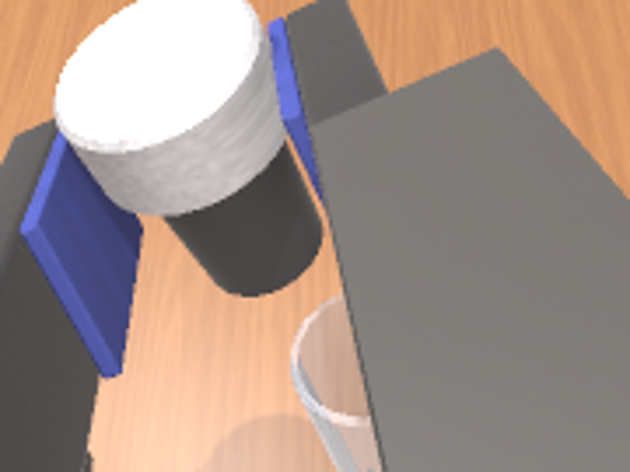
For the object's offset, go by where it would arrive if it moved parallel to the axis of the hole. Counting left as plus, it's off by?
8 mm

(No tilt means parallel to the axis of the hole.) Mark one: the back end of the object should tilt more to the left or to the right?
right

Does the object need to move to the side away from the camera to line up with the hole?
No

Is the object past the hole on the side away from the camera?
Yes
